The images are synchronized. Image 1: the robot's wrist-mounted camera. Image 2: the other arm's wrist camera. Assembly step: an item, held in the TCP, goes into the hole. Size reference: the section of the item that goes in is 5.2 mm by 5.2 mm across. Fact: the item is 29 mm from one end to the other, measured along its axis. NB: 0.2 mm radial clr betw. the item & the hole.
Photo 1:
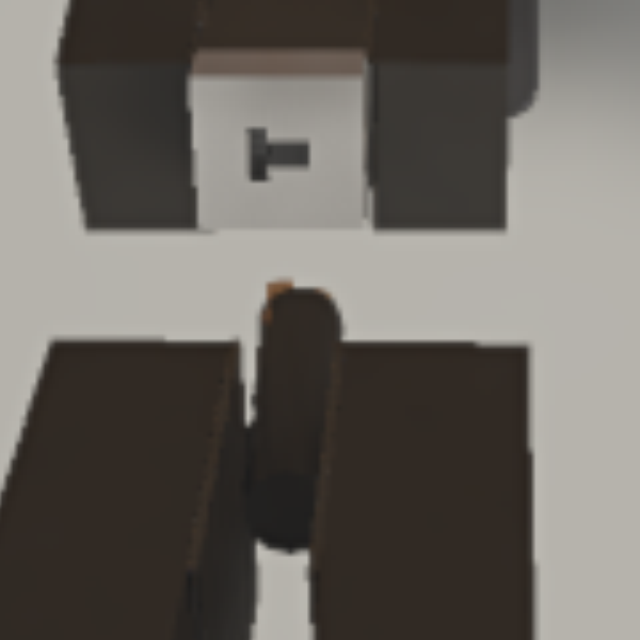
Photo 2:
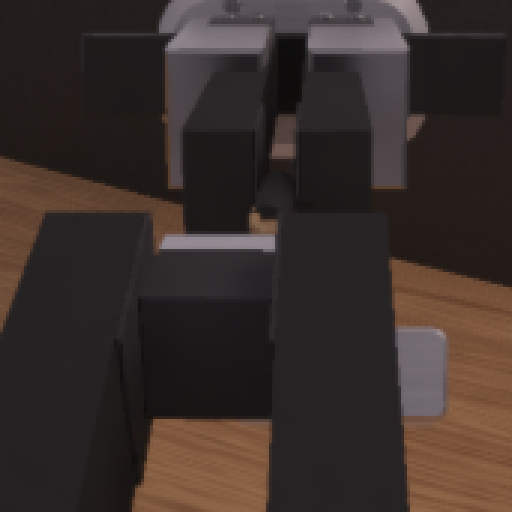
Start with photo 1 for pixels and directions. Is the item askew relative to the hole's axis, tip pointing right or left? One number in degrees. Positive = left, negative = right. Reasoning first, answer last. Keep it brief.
Tip at (303, 297)
20 mm back along its center line: (293, 440)
If it were straight, that would be at (283, 441)
The difference has a component of 10.0 px right
At about 13.87 px/mm, that's 10.0 / 13.87 = 0.7 mm
Its back end leans asin(0.7 / 20) = 2° that way, so its tip points left
Final answer: 2

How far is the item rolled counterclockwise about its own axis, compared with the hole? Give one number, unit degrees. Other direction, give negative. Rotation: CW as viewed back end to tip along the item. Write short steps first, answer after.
Across its tip, its midline runs from (283, 297) to (323, 296)
Matched to the hole, that would run from (283, 297) to (323, 296)
So it's rolled about 0°
Final answer: 0

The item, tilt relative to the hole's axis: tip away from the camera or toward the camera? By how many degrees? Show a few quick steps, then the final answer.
If it were straight, the item would be seen about 32° from end-on
It's seen about 31° from end-on
Its back end leans 32 - 31 = 1° toward the camera, so its tip points away from the camera
Final answer: Away, 1°
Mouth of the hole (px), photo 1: (278, 155)
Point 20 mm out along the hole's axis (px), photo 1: (258, 266)
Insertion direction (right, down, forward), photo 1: [-0.02, -0.51, 0.86]
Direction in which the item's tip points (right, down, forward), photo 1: [-0.06, -0.50, 0.86]
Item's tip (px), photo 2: (264, 236)
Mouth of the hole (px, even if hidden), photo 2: (224, 290)
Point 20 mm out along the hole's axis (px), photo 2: (235, 245)
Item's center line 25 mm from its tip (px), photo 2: (277, 195)
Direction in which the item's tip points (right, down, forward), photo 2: [-0.01, 0.23, -0.97]
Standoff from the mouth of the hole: 25.2 mm
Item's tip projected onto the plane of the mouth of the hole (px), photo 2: (255, 292)
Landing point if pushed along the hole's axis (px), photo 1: (323, 152)

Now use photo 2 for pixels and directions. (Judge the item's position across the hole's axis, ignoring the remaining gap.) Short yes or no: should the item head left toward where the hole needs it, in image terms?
Yes

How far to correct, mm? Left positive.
4.1 mm
